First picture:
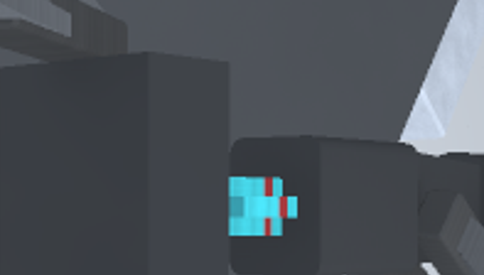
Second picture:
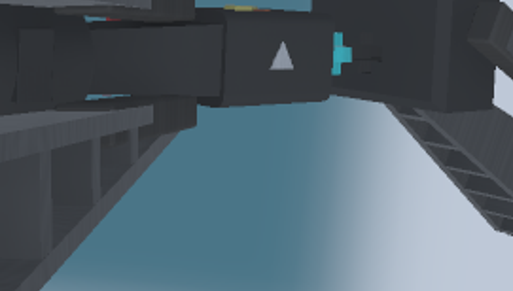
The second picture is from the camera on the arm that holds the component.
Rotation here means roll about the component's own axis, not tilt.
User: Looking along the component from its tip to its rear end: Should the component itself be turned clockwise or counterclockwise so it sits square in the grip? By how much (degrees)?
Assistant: clockwise, 6°

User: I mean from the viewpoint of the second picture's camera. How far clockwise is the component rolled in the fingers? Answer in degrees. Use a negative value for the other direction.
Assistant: 6

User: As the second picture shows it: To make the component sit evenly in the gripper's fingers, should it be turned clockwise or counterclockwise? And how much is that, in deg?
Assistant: counterclockwise, 6°
